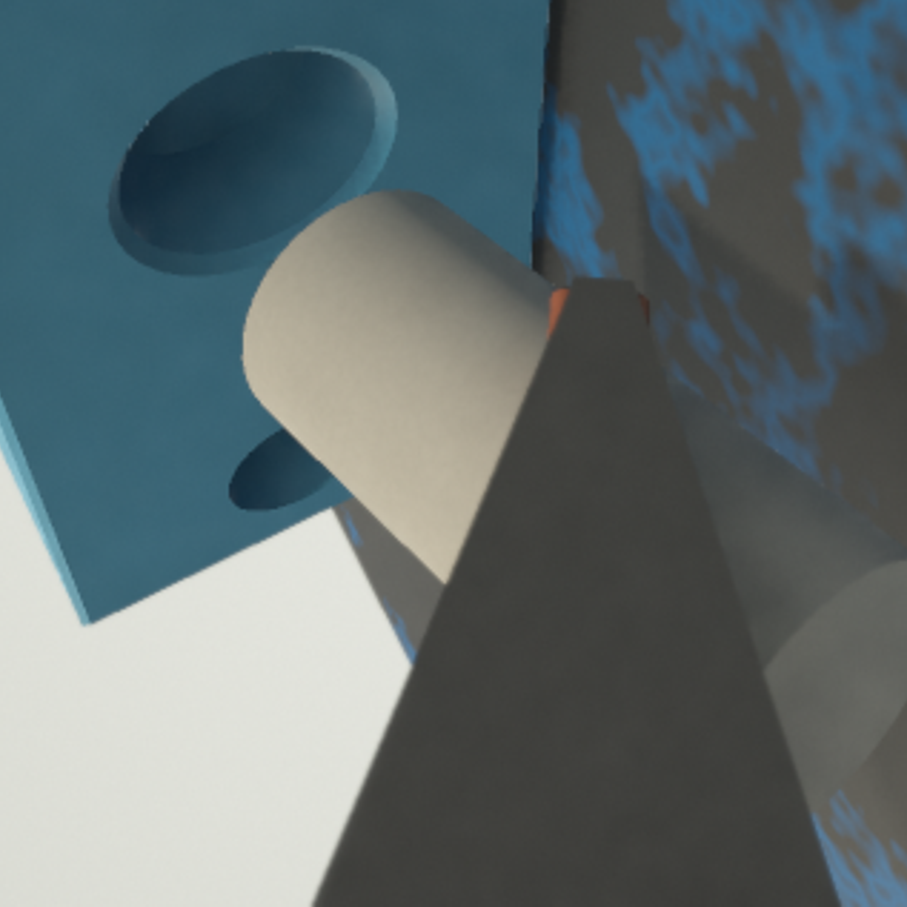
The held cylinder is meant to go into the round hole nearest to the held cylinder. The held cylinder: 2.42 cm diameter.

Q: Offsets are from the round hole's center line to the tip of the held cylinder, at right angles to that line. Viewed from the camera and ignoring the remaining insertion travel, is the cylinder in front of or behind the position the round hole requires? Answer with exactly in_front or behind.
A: behind
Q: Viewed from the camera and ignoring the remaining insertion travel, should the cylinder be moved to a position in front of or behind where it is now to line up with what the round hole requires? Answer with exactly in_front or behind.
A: in_front
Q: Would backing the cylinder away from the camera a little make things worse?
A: Yes
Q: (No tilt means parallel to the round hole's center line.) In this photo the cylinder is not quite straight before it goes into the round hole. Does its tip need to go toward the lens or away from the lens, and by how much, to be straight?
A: Toward the lens, 12°
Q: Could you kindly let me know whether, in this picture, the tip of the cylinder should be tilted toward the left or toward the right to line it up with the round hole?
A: The tip should be tilted toward the right.
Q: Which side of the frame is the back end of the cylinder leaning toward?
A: Right
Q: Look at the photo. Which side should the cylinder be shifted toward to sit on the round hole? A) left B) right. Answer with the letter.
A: A
